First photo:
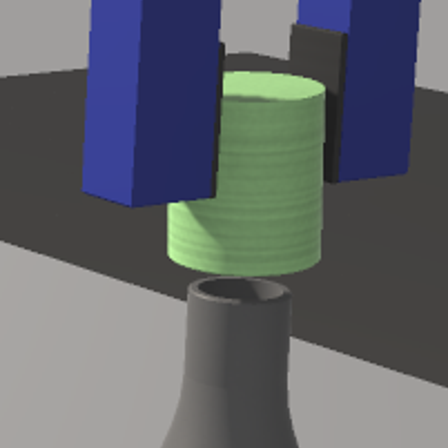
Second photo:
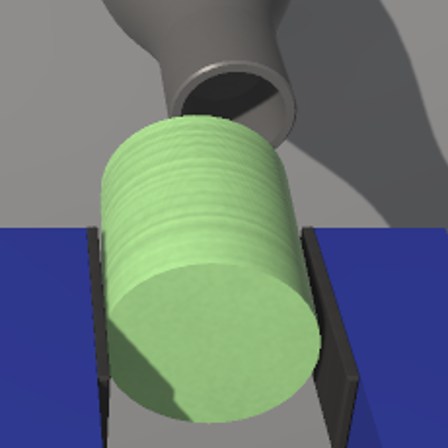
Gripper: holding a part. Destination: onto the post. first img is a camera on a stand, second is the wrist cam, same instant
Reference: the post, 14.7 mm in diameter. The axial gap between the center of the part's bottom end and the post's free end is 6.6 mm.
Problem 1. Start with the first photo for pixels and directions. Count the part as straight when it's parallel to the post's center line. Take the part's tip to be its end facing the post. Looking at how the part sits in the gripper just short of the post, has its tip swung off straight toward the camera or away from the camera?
Its tip has swung 2° away from the camera.
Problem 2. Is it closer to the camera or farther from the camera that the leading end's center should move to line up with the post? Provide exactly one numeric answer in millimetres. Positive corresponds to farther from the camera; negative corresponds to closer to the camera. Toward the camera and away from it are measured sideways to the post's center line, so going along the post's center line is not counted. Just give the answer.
7.4
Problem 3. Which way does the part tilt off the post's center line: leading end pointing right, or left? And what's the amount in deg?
2° right
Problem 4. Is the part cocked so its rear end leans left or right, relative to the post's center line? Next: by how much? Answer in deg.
2° left
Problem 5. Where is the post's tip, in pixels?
[240, 289]
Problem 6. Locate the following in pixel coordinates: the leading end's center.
[243, 256]
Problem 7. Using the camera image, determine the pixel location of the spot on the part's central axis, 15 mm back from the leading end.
[245, 150]
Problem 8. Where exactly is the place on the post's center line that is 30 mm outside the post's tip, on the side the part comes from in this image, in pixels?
[251, 80]
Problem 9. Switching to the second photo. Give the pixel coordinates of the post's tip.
[232, 115]
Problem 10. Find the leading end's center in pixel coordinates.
[193, 190]
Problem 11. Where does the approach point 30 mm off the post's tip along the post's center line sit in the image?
[277, 299]
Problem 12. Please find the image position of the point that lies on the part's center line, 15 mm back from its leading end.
[203, 282]
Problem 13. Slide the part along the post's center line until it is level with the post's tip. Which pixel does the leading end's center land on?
[187, 154]
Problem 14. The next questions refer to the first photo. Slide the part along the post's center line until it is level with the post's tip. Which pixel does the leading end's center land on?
[241, 302]
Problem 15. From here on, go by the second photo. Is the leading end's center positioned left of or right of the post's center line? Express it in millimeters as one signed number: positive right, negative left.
-6.1
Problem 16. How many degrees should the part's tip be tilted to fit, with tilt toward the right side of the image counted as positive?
-3°
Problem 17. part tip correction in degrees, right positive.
-3
